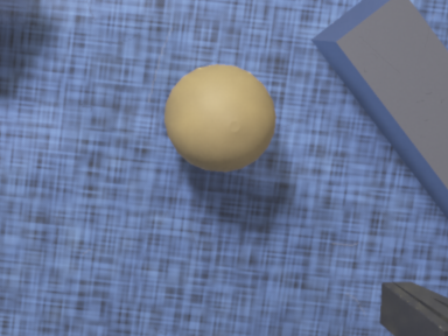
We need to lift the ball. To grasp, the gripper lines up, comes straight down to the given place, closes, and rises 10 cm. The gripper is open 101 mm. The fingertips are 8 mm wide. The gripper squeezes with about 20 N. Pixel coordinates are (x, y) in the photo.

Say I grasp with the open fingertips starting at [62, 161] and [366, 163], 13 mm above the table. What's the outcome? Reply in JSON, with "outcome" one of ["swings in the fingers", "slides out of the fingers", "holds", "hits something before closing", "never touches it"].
{"outcome": "slides out of the fingers"}
